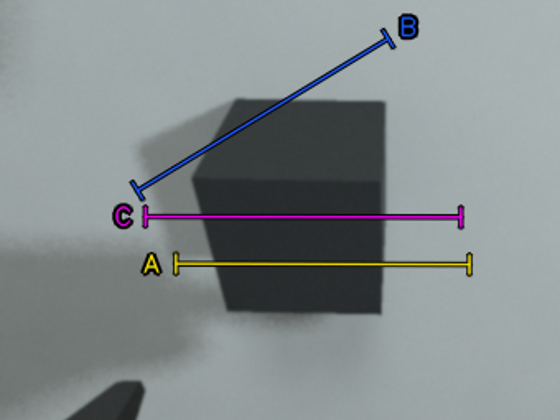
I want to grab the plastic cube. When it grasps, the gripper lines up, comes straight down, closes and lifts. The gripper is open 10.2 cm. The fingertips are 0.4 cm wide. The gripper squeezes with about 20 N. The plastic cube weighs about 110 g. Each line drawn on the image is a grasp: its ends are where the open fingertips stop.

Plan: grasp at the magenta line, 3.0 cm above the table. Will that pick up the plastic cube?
Yes
